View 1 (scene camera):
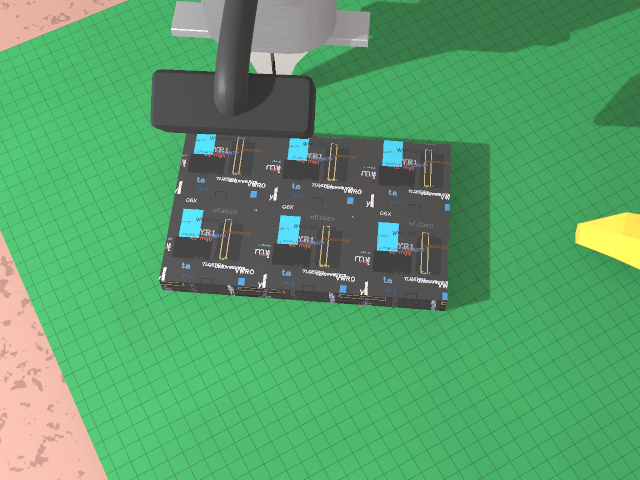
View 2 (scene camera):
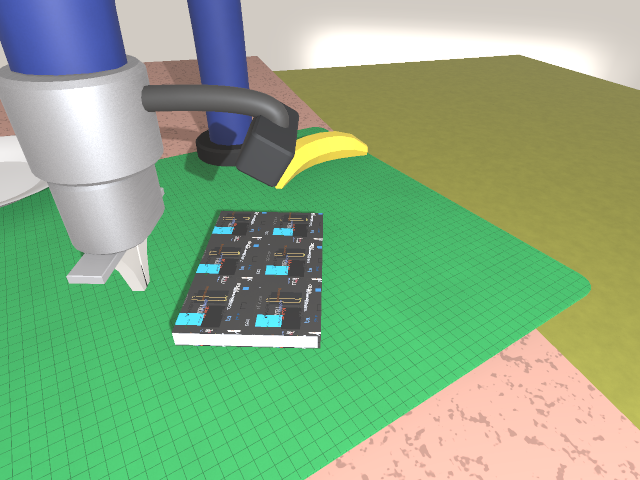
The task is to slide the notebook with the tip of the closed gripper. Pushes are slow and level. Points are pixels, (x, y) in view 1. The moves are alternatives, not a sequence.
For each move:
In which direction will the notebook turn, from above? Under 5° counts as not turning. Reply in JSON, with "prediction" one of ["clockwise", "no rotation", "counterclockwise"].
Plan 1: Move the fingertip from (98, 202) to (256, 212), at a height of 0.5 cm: {"prediction": "no rotation"}
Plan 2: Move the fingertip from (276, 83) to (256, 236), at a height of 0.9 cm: {"prediction": "counterclockwise"}
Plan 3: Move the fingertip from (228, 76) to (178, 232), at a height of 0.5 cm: {"prediction": "counterclockwise"}
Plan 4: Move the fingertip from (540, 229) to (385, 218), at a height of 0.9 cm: {"prediction": "no rotation"}
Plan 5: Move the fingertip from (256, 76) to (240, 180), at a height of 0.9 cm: {"prediction": "counterclockwise"}
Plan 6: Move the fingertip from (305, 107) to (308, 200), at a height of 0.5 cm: {"prediction": "no rotation"}
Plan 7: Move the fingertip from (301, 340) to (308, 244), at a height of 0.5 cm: {"prediction": "no rotation"}
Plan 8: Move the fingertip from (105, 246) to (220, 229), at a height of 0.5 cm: {"prediction": "no rotation"}
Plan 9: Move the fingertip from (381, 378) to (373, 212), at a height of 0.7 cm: {"prediction": "counterclockwise"}
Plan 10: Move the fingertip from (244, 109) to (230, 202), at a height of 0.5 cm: {"prediction": "counterclockwise"}
